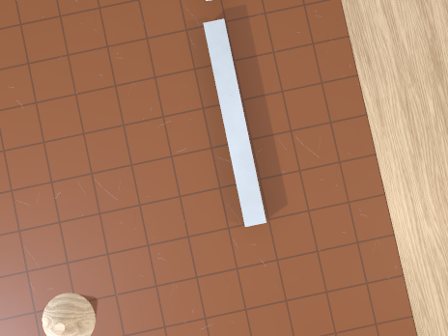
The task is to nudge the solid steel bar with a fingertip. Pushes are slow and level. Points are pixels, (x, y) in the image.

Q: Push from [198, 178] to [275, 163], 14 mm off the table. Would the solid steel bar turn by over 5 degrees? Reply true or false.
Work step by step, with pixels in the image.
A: In the image, it goes mostly right.
The center of mass is at [234, 122].
The push's line passes below the center of mass.
Pushing right, below the center of mass, turns it counterclockwise.
Answer: true
